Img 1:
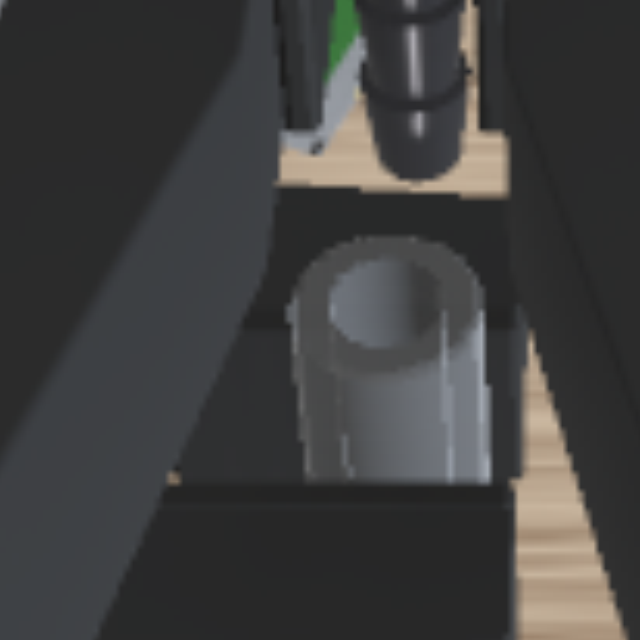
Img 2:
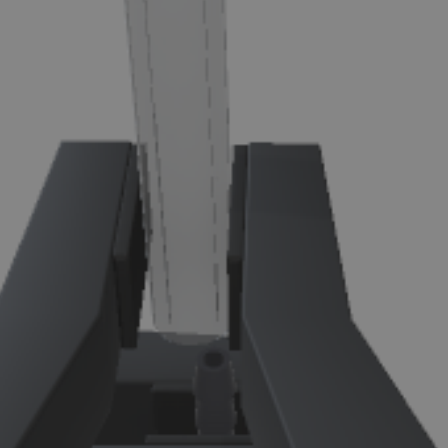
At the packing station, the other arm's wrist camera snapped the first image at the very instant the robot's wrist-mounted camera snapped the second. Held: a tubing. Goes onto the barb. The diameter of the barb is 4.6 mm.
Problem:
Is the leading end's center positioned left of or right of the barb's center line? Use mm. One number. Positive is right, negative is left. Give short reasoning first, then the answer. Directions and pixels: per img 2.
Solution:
Leading end at [194, 317], barb at [213, 359]
Gap along the axis ≈ 7.6 mm
Pushed straight on, it lands at [196, 370]
Its miss has a component of 17.4 px left
Scale that way ≈ 9.6 px/mm
Offset = 17.4 / 9.6 = 1.8 mm
Answer: -1.8
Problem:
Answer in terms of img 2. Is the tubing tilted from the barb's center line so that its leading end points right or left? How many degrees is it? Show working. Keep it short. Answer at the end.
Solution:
Leading end at [194, 317]
30 mm back along its center line: [178, 61]
If it were straight, that would be at [183, 61]
The difference has a component of 4.7 px left
At about 11.75 px/mm, that's 4.7 / 11.75 = 0.4 mm
Its back end leans asin(0.4 / 30) = 1° that way, so its leading end points right
Answer: right, 1°
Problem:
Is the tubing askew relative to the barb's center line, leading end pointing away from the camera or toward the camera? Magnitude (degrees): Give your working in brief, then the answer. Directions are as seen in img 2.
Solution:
Leading end at [194, 317]
30 mm back along its center line: [178, 61]
If it were straight, that would be at [183, 61]
The difference has a component of 0.3 px away from the camera
At about 6.18 px/mm, that's 0.3 / 6.18 = 0.0 mm
Its back end leans asin(0.0 / 30) = 0° that way
Answer: 0°
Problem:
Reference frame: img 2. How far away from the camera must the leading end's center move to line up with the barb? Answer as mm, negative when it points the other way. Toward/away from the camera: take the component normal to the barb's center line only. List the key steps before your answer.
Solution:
Img 2: leading end at [194, 317], barb at [213, 359]
Img 1: leading end at [386, 302], barb at [419, 150]
Let g be the gap along the axis, d the offset away from img 2's camera, and s the offset to the right in img 2
s ≈ -1.8 mm
In img 2 it looks 4.2 mm out along the axis: 0.7 g + 0.72 d + 0.01 s = 4.2
In img 1 it looks -1.8 mm across the axis (right is positive): 0.98 d + 0.18 s = -1.8
Solving: g = 7.6 mm, d = -1.5 mm
Answer: 1.5
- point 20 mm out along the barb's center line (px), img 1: [437, 451]
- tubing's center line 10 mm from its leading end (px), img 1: [397, 450]
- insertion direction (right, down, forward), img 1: [0.00, -0.78, -0.62]
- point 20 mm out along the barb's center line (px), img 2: [208, 210]
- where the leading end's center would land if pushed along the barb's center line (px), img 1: [376, 180]
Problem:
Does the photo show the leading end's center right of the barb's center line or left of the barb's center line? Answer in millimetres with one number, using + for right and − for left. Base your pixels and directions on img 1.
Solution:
-1.8
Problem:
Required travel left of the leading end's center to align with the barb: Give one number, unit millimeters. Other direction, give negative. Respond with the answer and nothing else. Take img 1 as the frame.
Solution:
-1.8
